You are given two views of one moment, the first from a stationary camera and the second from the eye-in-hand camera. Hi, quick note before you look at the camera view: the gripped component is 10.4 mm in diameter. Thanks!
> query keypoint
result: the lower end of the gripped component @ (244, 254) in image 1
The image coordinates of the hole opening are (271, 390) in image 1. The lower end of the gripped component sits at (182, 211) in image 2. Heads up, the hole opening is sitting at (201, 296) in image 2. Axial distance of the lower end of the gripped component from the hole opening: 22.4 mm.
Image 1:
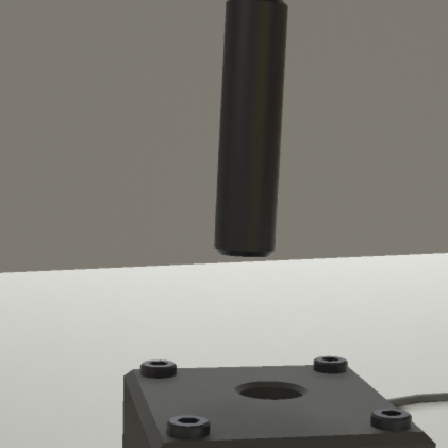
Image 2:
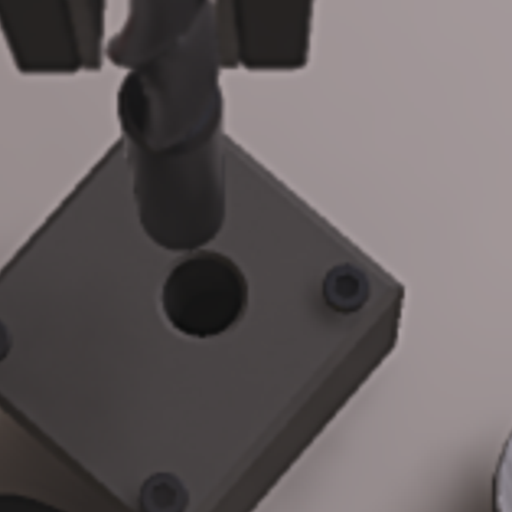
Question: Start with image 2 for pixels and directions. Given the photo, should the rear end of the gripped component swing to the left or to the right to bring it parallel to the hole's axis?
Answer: left
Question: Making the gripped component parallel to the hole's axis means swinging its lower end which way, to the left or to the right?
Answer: right
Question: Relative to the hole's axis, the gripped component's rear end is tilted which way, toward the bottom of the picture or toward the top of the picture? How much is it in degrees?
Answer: 1 deg up
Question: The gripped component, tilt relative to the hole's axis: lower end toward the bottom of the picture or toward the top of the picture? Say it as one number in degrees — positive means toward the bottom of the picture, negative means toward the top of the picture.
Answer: 1
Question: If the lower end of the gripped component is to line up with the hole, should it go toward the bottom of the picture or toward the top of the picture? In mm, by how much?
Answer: 6 mm down
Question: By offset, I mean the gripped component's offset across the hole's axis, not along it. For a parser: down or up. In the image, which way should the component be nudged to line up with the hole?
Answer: down
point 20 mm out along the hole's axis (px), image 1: (275, 273)
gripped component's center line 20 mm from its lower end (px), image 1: (250, 135)
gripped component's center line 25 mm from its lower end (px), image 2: (175, 152)
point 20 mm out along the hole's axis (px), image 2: (188, 265)
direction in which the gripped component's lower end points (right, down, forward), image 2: [-0.04, 0.15, 0.99]
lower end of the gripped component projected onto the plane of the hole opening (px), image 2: (197, 249)
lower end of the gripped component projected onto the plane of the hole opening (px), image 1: (240, 384)
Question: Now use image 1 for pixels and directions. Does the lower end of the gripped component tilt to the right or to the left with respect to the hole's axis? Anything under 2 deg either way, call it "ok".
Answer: ok
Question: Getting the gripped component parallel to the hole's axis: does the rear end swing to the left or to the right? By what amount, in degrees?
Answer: 1 deg left
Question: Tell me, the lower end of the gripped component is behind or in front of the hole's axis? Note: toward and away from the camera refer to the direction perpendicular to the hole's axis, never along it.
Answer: behind
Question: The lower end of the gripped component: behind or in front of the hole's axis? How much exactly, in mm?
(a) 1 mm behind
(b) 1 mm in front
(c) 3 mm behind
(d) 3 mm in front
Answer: c
